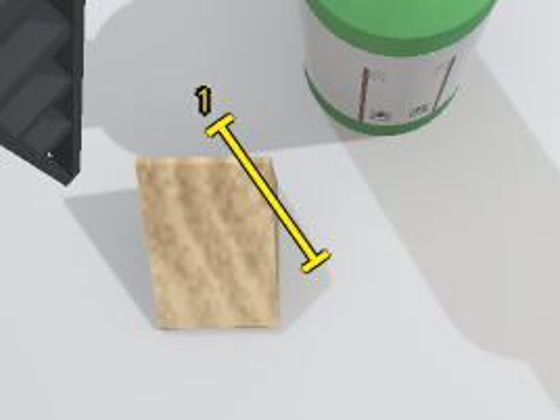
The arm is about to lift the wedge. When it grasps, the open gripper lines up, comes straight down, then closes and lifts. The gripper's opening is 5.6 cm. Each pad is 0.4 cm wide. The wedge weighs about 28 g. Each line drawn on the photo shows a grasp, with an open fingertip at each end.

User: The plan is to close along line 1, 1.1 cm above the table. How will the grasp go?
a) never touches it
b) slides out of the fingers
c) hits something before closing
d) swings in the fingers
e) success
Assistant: b
